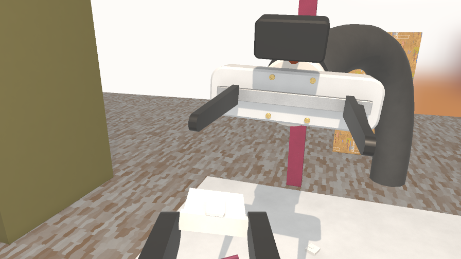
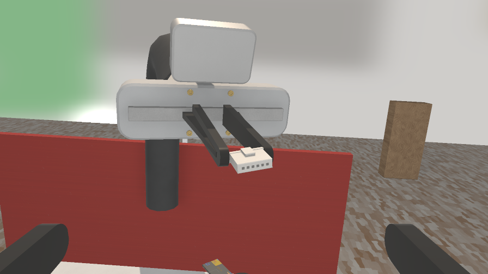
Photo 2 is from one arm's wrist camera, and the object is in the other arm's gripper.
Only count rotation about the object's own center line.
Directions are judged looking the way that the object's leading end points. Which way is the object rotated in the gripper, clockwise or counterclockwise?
clockwise
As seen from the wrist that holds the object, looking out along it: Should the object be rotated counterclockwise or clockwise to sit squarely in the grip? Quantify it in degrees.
counterclockwise, 7°
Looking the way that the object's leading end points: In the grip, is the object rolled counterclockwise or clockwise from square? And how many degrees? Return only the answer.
clockwise, 7°
